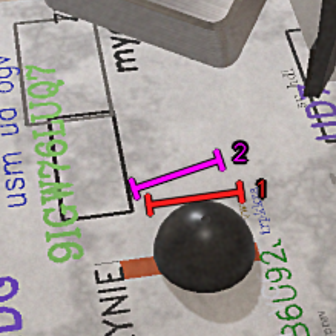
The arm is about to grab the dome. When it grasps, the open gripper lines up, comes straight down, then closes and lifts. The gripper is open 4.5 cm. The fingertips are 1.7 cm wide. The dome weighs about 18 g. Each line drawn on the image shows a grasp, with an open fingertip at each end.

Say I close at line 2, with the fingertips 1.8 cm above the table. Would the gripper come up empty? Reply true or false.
true
